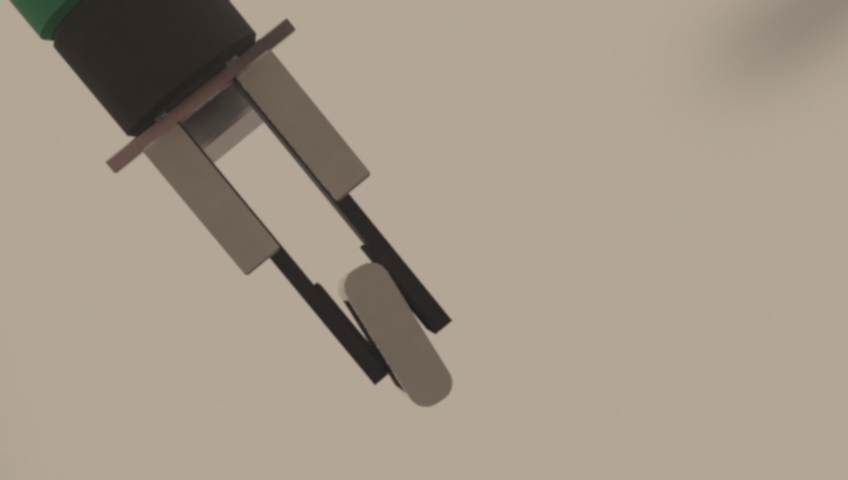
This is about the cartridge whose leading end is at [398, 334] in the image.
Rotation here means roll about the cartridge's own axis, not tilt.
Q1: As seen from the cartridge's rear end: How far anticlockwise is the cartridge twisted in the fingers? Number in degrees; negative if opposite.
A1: 7.8
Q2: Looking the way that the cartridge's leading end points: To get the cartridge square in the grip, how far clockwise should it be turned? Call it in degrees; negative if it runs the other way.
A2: 7.8
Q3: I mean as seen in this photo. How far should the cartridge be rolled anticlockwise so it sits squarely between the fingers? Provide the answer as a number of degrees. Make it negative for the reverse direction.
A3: 7.8
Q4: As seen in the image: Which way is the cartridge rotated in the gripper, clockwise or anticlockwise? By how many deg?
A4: Clockwise, 7.8°
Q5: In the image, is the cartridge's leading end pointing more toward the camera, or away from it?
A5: Toward
